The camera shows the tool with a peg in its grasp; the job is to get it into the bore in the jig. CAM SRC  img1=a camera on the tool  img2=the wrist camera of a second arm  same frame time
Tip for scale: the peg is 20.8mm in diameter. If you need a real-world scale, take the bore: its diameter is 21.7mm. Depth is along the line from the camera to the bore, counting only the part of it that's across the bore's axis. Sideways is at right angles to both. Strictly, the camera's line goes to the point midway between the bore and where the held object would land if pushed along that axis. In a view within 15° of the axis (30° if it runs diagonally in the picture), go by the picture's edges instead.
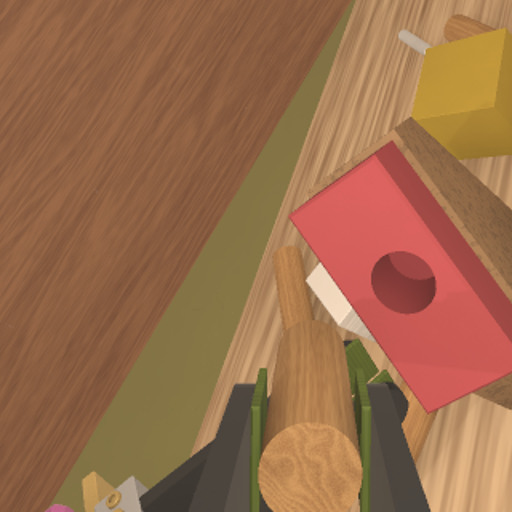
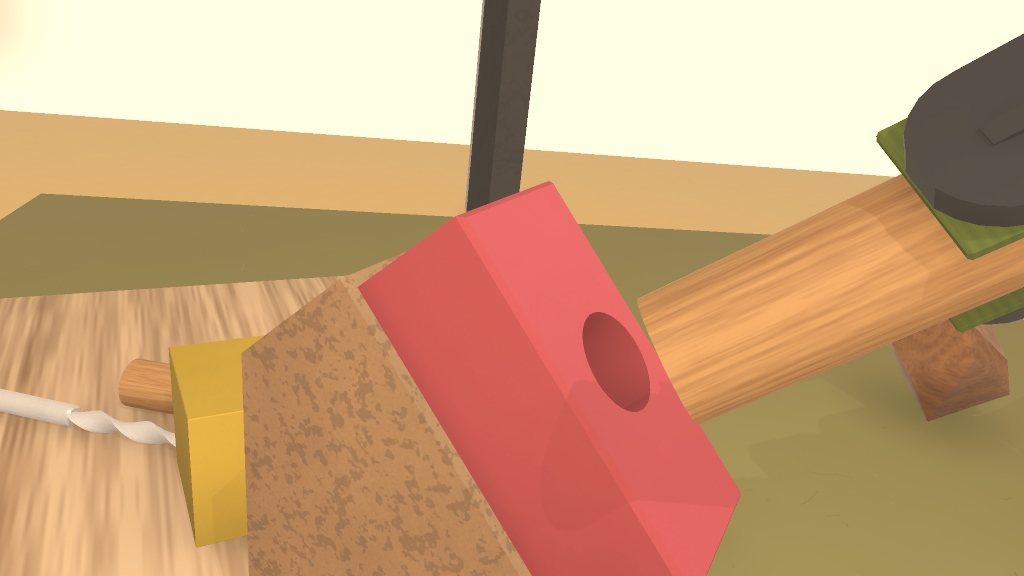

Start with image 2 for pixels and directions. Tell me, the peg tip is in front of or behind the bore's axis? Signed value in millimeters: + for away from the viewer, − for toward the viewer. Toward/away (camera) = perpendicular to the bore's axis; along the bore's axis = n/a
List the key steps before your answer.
Image 2: leading end at (667, 360), bore at (617, 360)
Image 1: leading end at (311, 353), bore at (403, 282)
Let g be the gap along the axis, d the offset away from image 2's camera, and s the offset downward in image 2
s ≈ 3.6 mm
In image 2 it looks 6.8 mm out along the axis: 0.87 g + 0.49 d - 0.01 s = 6.8
In image 1 it looks 31.4 mm out along the axis: 0.43 g - 0.67 d + 0.6 s = 31.4
Solving: g = 23.8 mm, d = -28.4 mm
Answer: -28.4
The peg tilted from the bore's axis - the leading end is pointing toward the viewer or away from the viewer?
Toward
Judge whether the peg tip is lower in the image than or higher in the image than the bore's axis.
Lower
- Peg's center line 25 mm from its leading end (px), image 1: (311, 392)
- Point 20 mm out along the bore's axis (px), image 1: (390, 310)
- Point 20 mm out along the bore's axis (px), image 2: (702, 320)
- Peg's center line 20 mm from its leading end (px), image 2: (793, 304)
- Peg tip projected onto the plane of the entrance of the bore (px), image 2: (552, 413)
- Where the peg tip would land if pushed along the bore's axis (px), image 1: (334, 318)
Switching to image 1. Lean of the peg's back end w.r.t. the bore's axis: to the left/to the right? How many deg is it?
13° right
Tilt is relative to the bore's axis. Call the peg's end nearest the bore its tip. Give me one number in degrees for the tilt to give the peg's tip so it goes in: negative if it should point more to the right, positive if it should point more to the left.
-13°
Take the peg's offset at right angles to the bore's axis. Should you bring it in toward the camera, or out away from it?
In toward the camera
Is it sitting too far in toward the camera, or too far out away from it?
Too far out away from it
